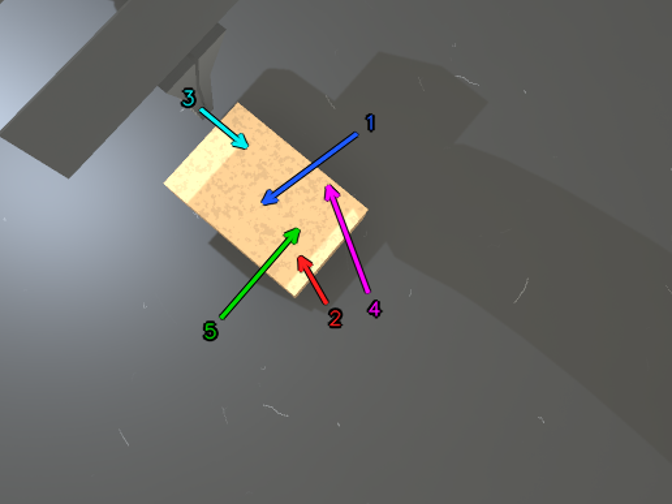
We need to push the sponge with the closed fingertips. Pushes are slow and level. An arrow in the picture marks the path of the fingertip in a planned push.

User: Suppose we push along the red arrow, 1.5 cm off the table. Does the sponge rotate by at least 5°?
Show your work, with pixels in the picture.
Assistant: The push goes from [325, 302] to [300, 258].
In the picture, it goes mostly up.
The center of mass is at [267, 202].
The push's line passes through the center of mass.
Pushing up, through the center of mass, slides it with almost no turn.
Answer: No
